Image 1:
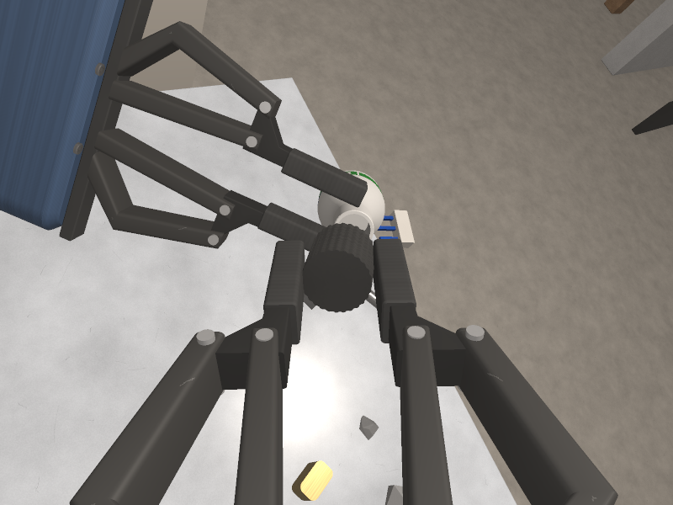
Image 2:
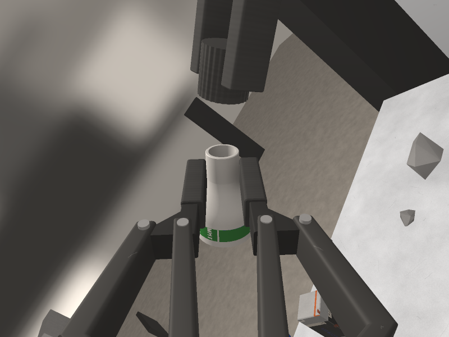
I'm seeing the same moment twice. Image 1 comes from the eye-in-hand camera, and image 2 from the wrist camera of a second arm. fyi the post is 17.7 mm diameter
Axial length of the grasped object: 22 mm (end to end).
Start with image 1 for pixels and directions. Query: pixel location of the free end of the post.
[353, 230]
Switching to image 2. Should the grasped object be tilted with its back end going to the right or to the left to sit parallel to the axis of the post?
left
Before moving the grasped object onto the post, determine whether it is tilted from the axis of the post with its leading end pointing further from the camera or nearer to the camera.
further
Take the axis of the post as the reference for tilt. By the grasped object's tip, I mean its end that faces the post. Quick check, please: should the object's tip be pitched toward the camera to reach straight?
Yes
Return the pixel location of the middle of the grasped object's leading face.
[222, 94]
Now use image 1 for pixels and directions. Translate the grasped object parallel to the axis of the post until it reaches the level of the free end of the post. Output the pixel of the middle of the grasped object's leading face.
[342, 228]
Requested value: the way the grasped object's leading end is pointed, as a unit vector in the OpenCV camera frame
[0.11, -0.44, 0.89]
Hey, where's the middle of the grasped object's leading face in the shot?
[343, 252]
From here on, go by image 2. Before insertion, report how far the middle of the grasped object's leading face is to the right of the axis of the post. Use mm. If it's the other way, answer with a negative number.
1
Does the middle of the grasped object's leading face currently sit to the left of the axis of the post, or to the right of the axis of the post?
right
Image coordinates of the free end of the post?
[222, 151]
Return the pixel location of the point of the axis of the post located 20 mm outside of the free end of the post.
[220, 114]
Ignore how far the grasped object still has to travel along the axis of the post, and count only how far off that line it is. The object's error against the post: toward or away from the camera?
Toward
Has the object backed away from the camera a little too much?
No
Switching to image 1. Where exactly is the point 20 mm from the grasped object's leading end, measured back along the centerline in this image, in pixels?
[337, 278]
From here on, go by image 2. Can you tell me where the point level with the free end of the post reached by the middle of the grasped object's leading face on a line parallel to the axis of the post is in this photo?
[224, 155]
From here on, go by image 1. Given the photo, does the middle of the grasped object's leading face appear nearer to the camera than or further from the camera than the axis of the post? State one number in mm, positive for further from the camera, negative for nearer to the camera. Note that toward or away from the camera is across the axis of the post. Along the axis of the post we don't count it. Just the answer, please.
-1
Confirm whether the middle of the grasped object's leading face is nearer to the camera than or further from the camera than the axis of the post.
nearer
